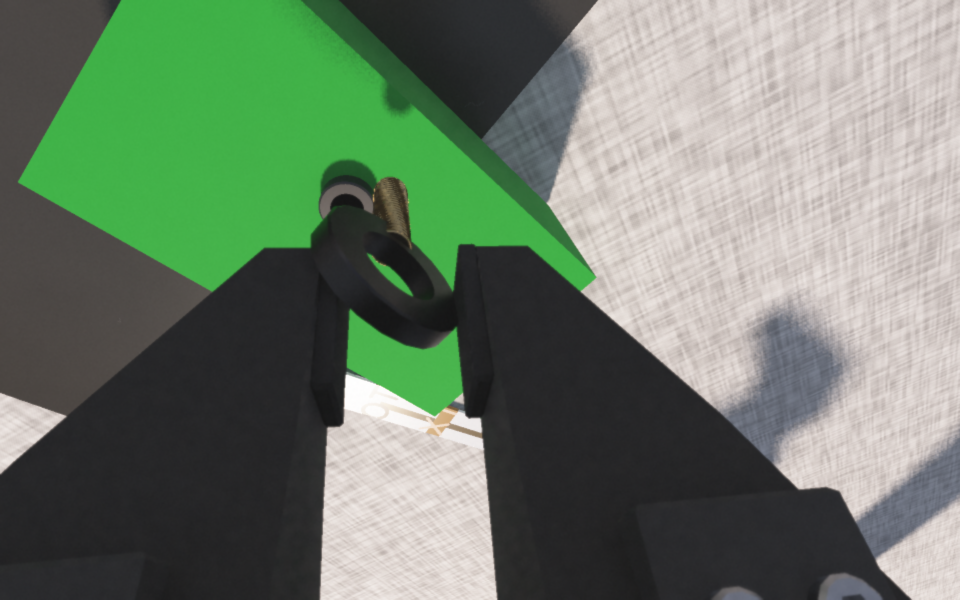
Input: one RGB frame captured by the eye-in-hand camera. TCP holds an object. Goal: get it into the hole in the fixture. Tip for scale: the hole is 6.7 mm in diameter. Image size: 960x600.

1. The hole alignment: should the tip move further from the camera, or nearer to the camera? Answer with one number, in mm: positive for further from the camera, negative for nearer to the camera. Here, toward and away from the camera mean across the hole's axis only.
9.0
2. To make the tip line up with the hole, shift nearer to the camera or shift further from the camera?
further
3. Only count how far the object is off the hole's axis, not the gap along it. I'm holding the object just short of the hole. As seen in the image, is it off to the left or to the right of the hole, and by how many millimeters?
To the right, 7.6 mm
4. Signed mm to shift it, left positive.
7.6 mm
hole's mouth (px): x=347, y=209
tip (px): x=390, y=191
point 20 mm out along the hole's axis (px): x=337, y=256
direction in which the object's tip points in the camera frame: [-0.15, -0.54, 0.83]
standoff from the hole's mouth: 10.1 mm
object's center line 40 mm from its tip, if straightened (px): x=388, y=322
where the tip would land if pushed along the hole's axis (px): x=391, y=173
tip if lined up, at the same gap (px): x=342, y=230
